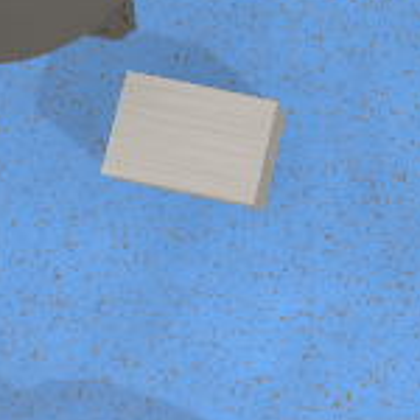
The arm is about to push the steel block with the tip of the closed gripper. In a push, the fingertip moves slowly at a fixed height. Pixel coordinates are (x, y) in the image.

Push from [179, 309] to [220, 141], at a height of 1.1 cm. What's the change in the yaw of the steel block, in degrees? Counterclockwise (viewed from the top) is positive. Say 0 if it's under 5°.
38
